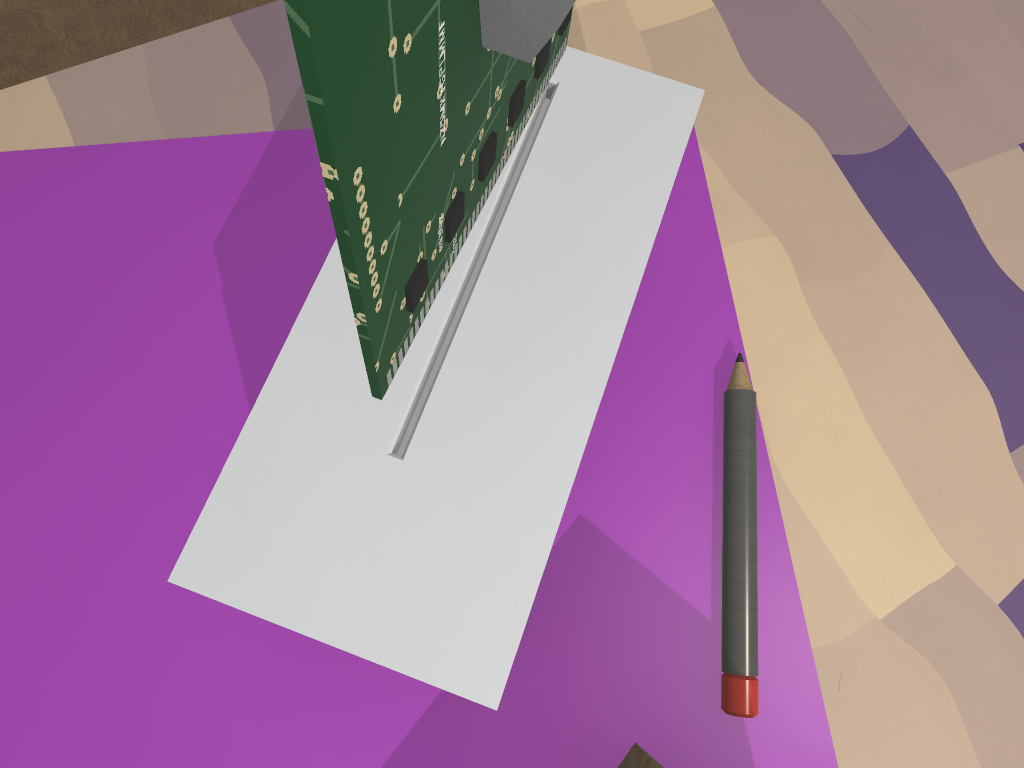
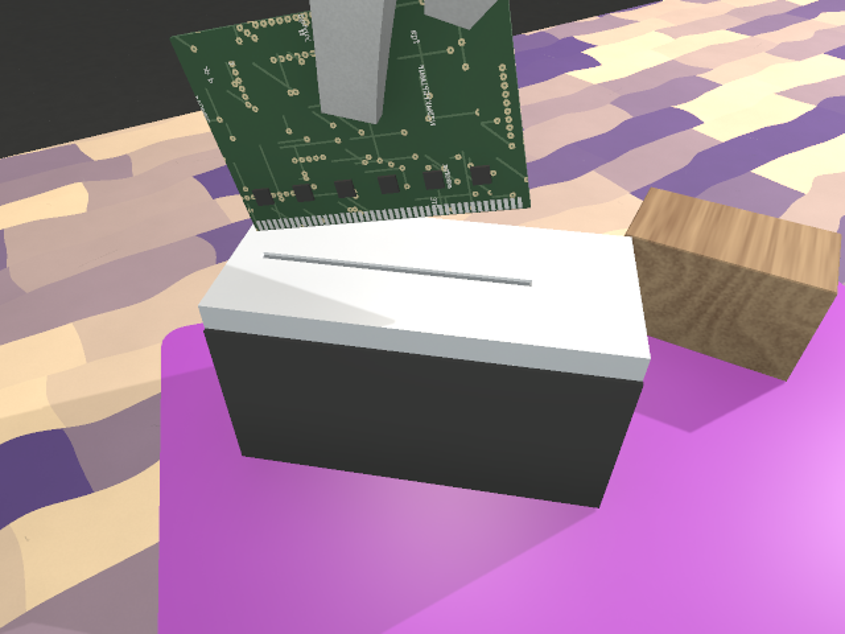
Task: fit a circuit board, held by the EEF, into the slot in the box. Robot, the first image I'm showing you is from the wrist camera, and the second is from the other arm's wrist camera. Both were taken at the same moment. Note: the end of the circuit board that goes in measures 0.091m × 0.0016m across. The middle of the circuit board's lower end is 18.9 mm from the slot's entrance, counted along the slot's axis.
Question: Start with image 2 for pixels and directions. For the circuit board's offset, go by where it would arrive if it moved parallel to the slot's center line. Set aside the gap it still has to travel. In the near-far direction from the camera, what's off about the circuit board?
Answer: It's too far from the camera.

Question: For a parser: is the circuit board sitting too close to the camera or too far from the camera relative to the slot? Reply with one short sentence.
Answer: It is too far from the camera.

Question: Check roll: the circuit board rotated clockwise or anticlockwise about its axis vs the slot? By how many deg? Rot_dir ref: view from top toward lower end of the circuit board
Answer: clockwise, 1°

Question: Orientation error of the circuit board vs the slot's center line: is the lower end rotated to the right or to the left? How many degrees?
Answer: right, 12°

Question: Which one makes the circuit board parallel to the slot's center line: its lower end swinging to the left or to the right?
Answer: left

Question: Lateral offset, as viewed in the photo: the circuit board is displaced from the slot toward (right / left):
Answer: Left

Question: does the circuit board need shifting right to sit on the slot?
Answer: yes

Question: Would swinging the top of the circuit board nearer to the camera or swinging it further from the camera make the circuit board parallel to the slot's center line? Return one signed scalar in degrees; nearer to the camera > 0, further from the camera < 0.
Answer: 2

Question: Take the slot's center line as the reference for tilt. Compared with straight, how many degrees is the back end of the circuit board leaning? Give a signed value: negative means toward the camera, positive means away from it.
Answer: +2°

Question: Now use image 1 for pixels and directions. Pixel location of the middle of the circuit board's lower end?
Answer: (486, 192)

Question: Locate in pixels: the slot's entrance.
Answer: (481, 250)

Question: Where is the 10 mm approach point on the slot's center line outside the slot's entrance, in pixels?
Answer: (480, 226)

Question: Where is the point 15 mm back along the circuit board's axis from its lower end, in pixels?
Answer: (490, 125)

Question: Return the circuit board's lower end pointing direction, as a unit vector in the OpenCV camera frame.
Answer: [-0.08, 0.47, 0.88]

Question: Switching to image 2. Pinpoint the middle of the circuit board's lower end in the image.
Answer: (385, 219)

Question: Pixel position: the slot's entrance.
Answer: (393, 268)

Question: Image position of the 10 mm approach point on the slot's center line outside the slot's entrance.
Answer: (392, 244)

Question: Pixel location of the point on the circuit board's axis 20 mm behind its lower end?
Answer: (369, 162)

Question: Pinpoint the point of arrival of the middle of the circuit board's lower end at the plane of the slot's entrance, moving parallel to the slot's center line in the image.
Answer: (387, 267)

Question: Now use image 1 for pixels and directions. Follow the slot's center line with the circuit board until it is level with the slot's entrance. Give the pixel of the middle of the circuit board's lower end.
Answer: (486, 243)
